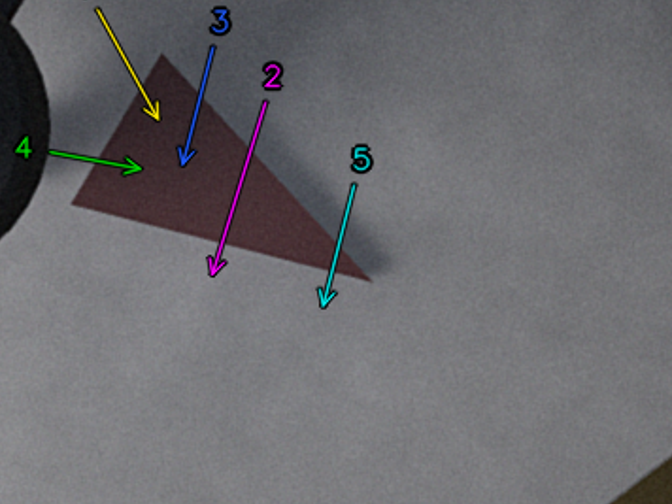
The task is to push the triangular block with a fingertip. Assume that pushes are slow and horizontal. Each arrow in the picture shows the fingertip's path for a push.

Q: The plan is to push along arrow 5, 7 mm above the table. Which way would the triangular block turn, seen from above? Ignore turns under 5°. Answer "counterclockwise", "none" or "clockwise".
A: clockwise
